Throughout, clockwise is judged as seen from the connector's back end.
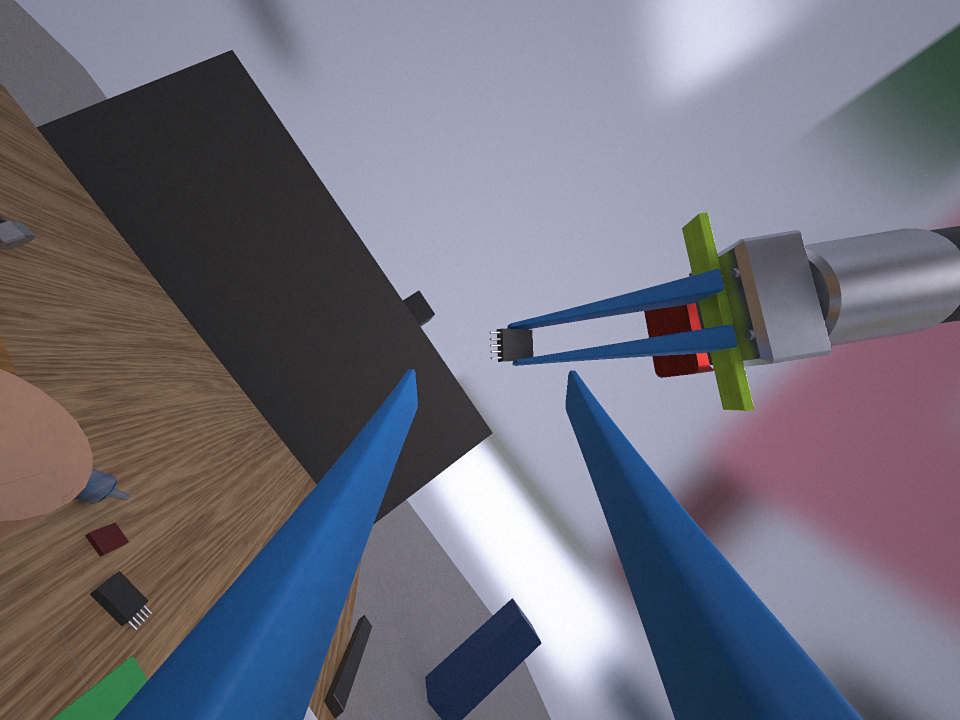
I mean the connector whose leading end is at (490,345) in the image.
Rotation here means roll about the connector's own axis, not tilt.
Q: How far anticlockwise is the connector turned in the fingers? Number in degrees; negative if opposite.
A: +9

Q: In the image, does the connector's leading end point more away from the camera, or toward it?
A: Toward

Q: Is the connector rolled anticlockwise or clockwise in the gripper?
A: Anticlockwise
